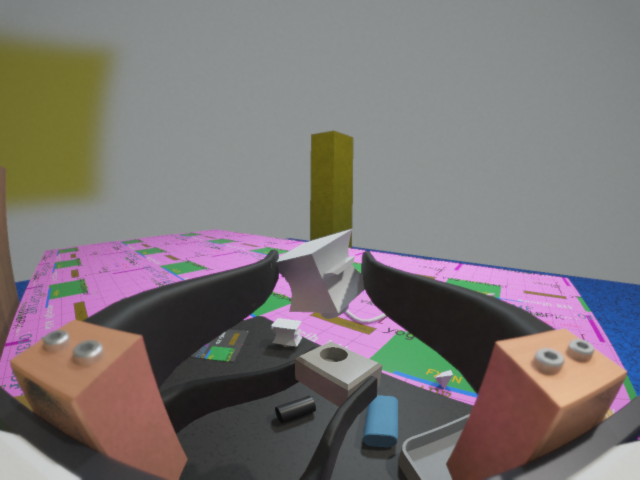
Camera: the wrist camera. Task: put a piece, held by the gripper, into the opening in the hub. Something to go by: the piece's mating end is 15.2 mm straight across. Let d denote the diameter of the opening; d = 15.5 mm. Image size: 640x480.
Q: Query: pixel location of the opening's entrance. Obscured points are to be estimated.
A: x=333, y=354

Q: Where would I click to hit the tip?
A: x=336, y=311

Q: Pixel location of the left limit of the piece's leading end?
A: x=323, y=316

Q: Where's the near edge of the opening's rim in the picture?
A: x=333, y=361

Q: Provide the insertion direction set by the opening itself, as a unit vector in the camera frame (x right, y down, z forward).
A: [-0.02, 0.99, 0.16]

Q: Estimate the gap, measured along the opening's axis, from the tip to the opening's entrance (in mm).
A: 29.0

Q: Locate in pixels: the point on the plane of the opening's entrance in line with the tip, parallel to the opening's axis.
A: x=334, y=360

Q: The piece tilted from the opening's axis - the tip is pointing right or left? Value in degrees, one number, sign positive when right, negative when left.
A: 24.6

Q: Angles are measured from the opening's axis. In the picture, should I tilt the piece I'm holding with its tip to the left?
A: Yes

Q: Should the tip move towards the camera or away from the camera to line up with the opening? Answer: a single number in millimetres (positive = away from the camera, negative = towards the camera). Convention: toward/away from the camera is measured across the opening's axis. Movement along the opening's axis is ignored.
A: 6.1

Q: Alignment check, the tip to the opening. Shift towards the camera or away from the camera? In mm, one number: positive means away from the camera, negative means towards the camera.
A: 6.1
